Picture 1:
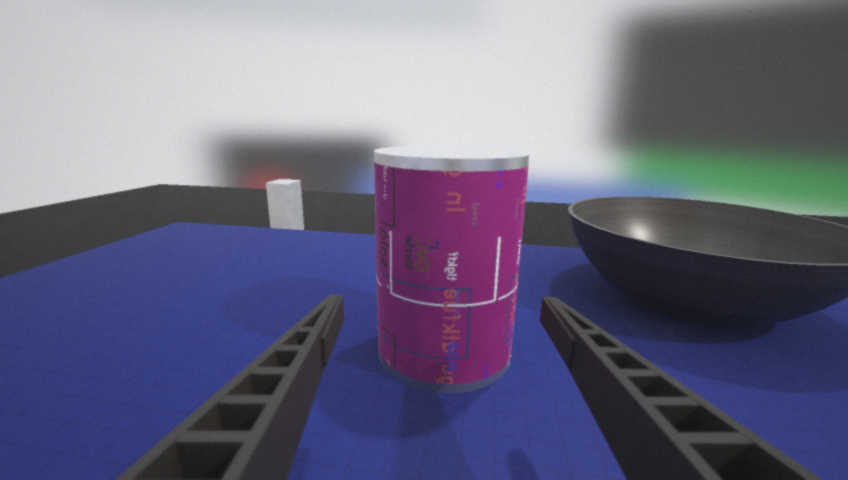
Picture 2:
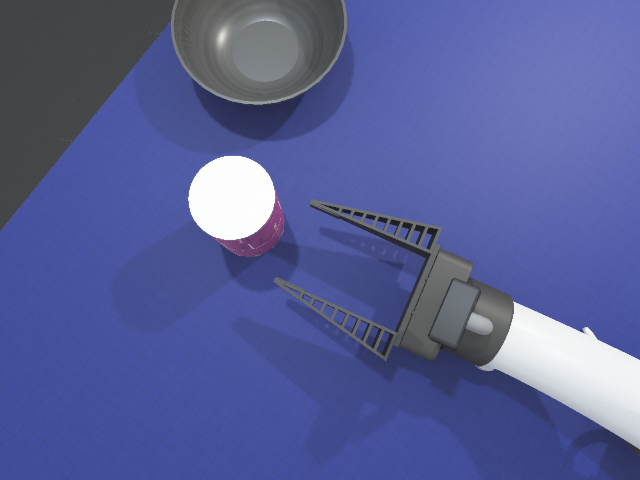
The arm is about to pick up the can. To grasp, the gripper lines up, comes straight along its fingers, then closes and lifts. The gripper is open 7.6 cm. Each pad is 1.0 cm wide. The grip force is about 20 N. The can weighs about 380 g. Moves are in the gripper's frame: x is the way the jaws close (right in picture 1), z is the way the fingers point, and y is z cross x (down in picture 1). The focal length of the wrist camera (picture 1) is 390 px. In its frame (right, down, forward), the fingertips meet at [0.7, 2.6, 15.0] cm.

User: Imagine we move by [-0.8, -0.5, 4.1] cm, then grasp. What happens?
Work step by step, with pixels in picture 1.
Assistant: Open fingertips: [342, 259] and [499, 260]
Their height above the table: 6.0 cm
Way in: a finger hits the can at [506, 258].
Answer: A finger hits the can on the way in.

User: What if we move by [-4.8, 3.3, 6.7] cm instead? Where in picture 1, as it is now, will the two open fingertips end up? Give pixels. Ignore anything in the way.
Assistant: [284, 305] and [417, 306]

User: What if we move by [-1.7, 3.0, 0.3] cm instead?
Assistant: [307, 369] and [490, 370]

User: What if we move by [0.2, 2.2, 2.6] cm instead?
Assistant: [360, 325] and [523, 326]

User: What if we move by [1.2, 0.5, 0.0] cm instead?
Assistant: [376, 320] and [570, 321]

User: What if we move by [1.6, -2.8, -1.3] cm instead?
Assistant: [381, 250] and [607, 252]

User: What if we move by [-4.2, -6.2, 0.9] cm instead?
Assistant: [221, 138] and [434, 141]

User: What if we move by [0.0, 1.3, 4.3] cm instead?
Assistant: [360, 292] and [512, 293]

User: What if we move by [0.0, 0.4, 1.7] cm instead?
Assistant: [351, 297] and [527, 299]
